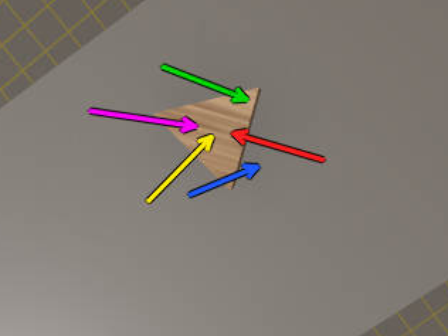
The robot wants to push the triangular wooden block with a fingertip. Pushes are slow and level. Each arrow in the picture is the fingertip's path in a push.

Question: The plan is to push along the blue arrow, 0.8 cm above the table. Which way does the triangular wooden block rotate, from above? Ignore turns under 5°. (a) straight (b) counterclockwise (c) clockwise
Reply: b
